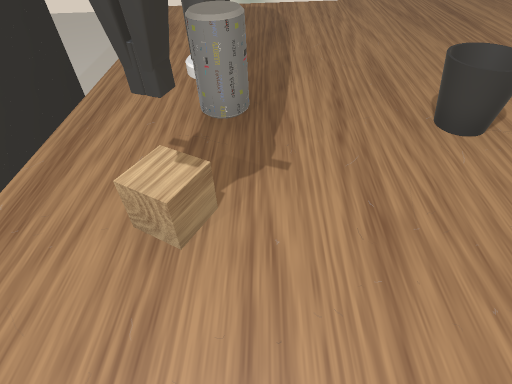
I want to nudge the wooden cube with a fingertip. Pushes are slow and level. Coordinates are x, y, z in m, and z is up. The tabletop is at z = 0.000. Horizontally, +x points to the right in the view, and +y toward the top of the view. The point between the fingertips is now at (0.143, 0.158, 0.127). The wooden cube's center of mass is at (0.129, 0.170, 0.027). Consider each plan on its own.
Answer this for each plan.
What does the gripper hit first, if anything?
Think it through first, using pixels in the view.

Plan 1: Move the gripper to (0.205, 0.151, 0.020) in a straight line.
Path of the gripper's tip: (153, 89) to (260, 215)
Height above the table: 0.127 m to 0.020 m
Nothing is in the way.
Answer: Nothing

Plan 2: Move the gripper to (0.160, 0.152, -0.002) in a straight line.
Path of the gripper's tip: (153, 89) to (209, 232)
Height above the table: 0.127 m to -0.002 m
After 0.075 m, a finger hits the wooden cube at (183, 174).
Answer: The wooden cube

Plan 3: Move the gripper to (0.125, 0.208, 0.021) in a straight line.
Path of the gripper's tip: (153, 89) to (175, 172)
Height above the table: 0.127 m to 0.021 m
After 0.084 m, a finger hits the wooden cube at (165, 147).
Answer: The wooden cube
